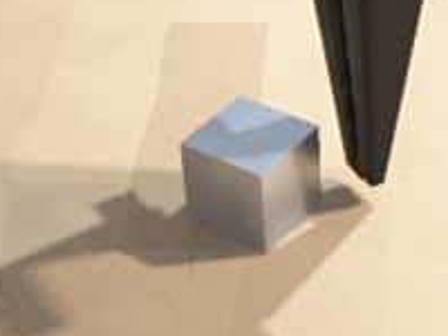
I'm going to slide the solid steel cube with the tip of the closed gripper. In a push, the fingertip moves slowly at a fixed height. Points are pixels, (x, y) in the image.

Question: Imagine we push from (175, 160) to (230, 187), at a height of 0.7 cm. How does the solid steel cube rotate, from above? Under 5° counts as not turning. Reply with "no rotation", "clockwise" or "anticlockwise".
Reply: no rotation
